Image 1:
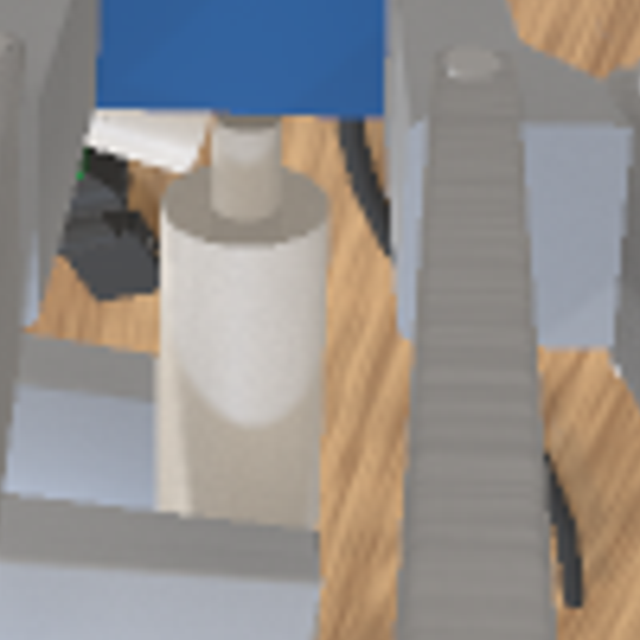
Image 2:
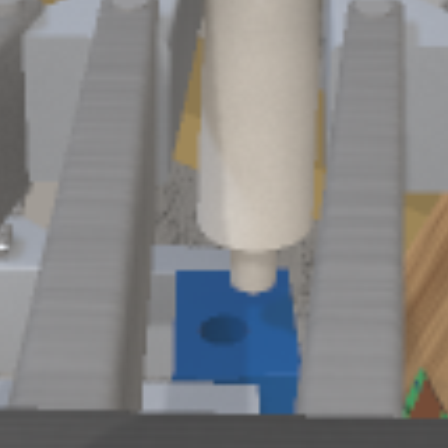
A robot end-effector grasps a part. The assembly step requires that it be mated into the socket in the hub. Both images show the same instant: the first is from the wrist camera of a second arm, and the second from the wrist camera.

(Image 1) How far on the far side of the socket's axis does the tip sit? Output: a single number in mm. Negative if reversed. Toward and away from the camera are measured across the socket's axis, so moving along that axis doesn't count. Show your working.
Image 1: tip at (247,116), socket at (216,79)
Image 2: tip at (252,280), socket at (224,329)
Let g be the gap along the axis, d the offset away from image 1's camera, and s the offset to the right in image 1
s ≈ 3.5 mm
In image 1 it looks 3.8 mm out along the axis: 0.91 g - 0.42 d = 3.8
In image 2 it looks 4.3 mm across the axis (right is positive): 1.0 d = 4.3
Solving: g = 6.2 mm, d = 4.3 mm
Final answer: 4.3
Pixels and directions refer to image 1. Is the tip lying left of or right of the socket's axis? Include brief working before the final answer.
Tip at (247,116), socket at (216,79)
Gap along the axis ≈ 6.2 mm
Pushed straight in, it lands at (249,62)
Its miss has a component of 32.9 px right
Scale that way ≈ 9.47 px/mm
Offset = 32.9 / 9.47 = 3.5 mm
Final answer: right
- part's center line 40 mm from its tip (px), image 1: (239,446)
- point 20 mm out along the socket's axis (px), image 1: (212,254)
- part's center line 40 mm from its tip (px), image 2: (261,37)
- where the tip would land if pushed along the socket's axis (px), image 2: (251,316)
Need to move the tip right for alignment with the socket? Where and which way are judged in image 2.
no
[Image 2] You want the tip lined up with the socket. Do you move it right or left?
left
